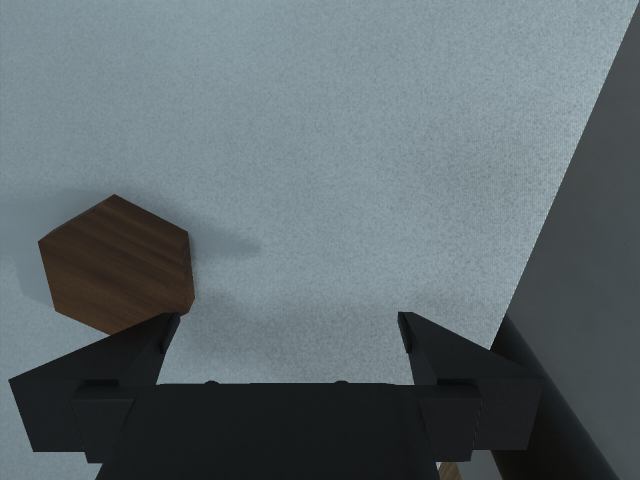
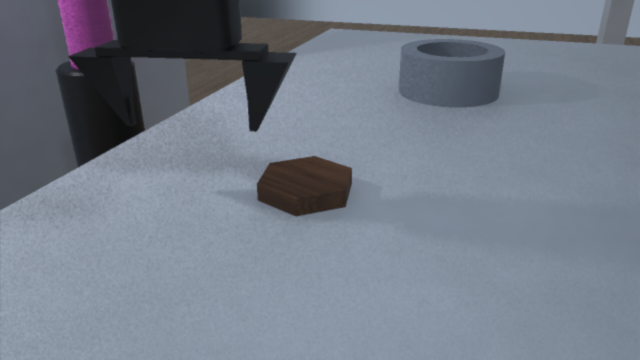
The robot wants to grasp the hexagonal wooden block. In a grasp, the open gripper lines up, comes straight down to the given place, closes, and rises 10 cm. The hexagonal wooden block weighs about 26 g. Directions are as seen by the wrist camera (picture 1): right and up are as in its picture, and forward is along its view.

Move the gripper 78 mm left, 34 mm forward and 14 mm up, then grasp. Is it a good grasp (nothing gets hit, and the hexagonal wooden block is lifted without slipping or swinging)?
Yes.

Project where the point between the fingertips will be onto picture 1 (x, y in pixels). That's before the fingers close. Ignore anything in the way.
(124, 274)
